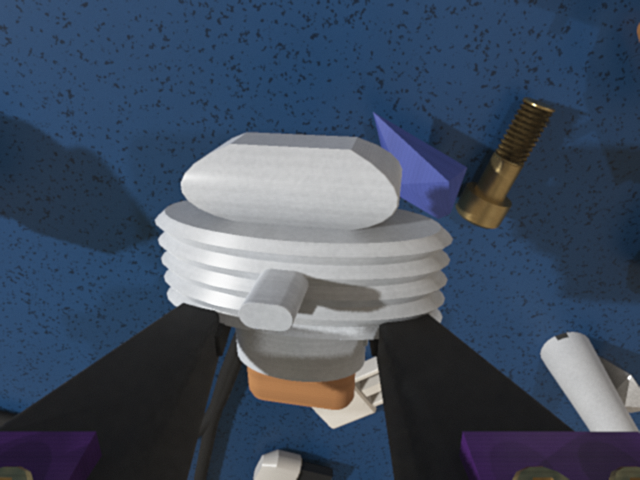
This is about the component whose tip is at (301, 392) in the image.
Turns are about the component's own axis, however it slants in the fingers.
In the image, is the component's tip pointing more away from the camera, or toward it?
away

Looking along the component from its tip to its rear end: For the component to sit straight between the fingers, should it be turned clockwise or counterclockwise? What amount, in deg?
clockwise, 10.8 degrees
